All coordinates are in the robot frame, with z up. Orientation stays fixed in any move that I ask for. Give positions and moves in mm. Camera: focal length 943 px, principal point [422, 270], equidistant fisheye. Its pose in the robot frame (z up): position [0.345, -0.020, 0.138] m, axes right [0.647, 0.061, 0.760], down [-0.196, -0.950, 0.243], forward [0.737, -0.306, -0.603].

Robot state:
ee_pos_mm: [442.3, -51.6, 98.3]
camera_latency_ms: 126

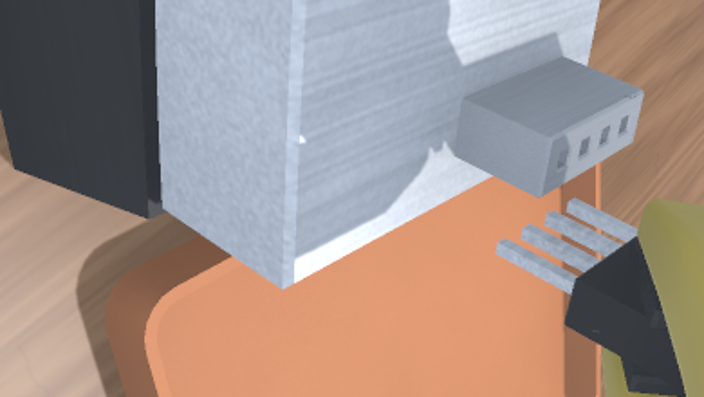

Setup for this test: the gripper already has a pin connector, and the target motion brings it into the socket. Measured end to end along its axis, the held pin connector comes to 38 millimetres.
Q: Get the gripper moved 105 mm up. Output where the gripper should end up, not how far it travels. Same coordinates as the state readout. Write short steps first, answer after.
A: Now at [442.3, -51.6, 98.3]
Move by [0.0, 0.0, 105.0]
x: 442.3 + 0.0 = 442.3
y: -51.6 + 0.0 = -51.6
z: 98.3 + 105.0 = 203.3
So: [442.3, -51.6, 203.3]

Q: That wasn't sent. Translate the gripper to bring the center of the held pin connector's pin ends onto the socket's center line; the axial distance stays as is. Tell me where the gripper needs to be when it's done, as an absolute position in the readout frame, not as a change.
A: [454.3, -42.9, 99.7]
